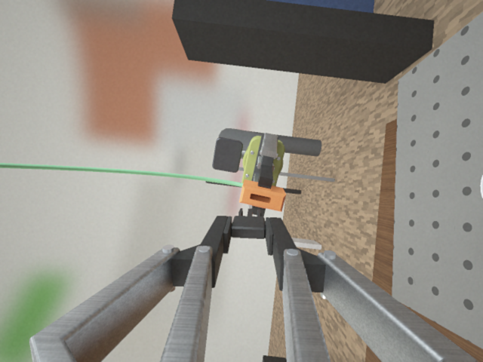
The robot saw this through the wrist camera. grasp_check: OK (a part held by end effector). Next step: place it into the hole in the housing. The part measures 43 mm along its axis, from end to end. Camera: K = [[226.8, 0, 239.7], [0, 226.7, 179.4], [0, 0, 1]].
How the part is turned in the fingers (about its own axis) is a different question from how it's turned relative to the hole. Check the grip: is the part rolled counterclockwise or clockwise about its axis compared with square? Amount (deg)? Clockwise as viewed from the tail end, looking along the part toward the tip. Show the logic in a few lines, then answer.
Across its tip, its midline runs from (240, 210) to (260, 211)
Square in the fingers, that would run from (240, 210) to (260, 211)
So it's rolled about 0°
=> 0°
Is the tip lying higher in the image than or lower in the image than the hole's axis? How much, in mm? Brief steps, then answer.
Tip at (250, 210), hole at (260, 198)
Gap along the axis ≈ 24.3 mm
Pushed straight in, it lands at (251, 202)
Its miss has a component of 4.4 px toward the bottom of the picture
Scale that way ≈ 1.11 px/mm
Offset = 4.4 / 1.11 = 4.0 mm
=> lower, 4.0 mm
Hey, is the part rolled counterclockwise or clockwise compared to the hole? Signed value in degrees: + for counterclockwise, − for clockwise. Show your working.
Across its tip, its midline runs from (240, 210) to (260, 211)
Matched to the hole, that would run from (240, 208) to (259, 213)
So it's rolled about 11° counterclockwise
=> 11
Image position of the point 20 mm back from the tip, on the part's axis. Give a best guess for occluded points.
(249, 219)
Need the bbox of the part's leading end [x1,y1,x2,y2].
[240, 208, 260, 213]
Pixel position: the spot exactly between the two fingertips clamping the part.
(248, 225)
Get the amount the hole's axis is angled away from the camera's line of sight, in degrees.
14°
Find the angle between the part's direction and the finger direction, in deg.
2°
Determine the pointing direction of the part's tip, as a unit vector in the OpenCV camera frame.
[0.07, -0.17, 0.98]
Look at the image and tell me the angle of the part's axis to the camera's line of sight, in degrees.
18°
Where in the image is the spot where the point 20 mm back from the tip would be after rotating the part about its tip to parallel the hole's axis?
(249, 219)
